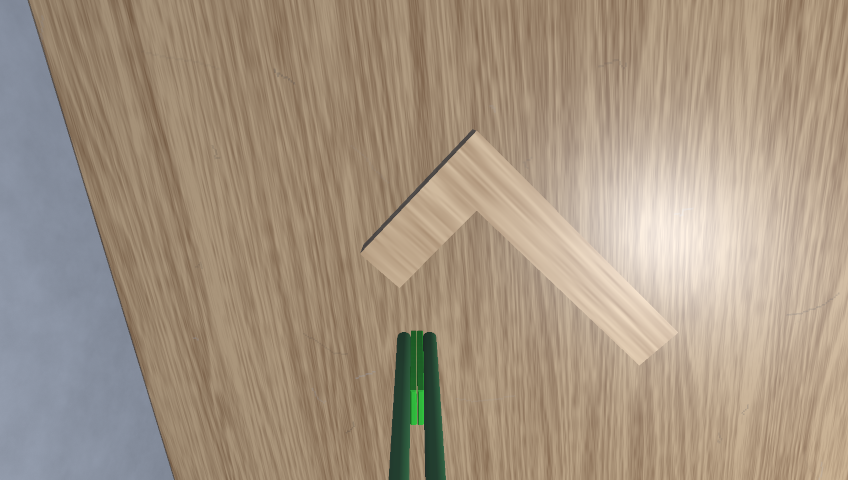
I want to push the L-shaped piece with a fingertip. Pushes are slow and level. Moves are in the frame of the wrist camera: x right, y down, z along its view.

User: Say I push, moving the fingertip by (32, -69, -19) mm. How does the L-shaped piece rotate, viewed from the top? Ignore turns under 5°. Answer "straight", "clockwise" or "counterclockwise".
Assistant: clockwise
